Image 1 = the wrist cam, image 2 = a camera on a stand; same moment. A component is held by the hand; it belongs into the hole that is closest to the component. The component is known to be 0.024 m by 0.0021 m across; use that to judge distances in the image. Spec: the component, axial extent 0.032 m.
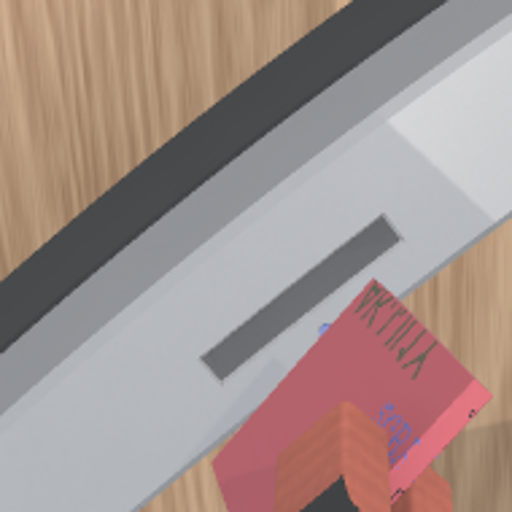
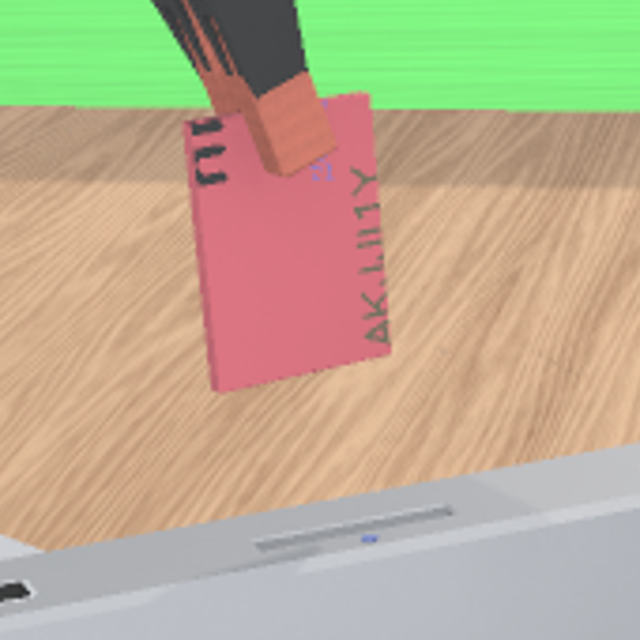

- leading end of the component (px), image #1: [298, 376]
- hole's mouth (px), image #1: [301, 299]
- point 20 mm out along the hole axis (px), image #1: [346, 357]
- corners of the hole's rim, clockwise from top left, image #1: [201, 359], [383, 216], [401, 241], [221, 382]
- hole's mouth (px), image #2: [355, 526]
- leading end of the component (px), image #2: [302, 372]
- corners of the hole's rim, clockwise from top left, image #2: [252, 540], [445, 504], [456, 513], [262, 550]
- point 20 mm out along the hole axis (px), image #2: [344, 372]
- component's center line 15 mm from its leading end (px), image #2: [291, 250]
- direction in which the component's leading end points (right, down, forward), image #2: [0.05, 0.92, 0.38]
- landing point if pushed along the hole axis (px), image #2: [314, 529]
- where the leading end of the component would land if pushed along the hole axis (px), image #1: [258, 314]
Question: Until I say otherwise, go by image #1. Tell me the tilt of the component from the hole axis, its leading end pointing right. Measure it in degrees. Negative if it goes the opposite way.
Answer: 2
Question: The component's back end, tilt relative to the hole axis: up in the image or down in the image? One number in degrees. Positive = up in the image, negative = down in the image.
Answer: 2
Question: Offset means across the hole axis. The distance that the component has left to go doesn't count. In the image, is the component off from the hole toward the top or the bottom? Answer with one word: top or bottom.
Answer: bottom
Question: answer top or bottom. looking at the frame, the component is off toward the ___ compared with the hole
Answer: bottom
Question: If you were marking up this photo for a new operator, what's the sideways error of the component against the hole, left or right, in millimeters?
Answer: Left, 4.9 mm
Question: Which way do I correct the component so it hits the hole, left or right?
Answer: right
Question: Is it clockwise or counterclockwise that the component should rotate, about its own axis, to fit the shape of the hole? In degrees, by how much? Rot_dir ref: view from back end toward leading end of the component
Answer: clockwise, 11 degrees
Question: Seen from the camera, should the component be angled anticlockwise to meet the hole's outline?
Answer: No
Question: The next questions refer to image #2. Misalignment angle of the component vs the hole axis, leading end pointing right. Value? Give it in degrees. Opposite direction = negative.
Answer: 1
